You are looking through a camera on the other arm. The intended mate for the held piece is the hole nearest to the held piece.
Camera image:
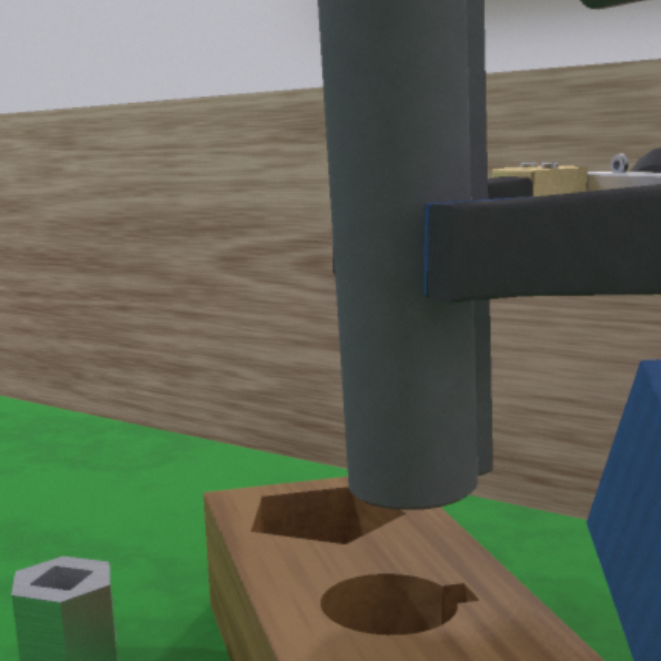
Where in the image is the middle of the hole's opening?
(388, 602)

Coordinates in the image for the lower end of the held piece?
(412, 487)

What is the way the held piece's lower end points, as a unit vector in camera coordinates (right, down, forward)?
[0.09, 0.95, 0.30]

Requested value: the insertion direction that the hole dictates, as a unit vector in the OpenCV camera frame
[0.05, 0.96, 0.28]

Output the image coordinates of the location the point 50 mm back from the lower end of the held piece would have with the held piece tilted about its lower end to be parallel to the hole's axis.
(411, 266)

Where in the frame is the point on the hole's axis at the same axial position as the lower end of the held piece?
(387, 499)

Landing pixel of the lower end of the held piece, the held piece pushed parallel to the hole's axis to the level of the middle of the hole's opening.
(413, 588)

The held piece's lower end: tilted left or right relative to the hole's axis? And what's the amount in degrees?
right, 2.1 deg

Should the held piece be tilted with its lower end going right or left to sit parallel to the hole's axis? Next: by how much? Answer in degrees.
left, 2.1 deg

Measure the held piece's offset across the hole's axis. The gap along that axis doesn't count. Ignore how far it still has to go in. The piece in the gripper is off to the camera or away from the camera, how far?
Away from the camera, 7.6 mm.

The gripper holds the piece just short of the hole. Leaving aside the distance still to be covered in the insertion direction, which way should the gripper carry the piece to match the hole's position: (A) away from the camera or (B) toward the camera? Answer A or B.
B

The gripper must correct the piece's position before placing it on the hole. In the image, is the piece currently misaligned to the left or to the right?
To the right

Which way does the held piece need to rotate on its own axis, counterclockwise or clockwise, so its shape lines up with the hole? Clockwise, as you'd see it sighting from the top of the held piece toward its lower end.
clockwise

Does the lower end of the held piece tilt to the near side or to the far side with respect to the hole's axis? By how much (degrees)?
far side, 1.5 deg
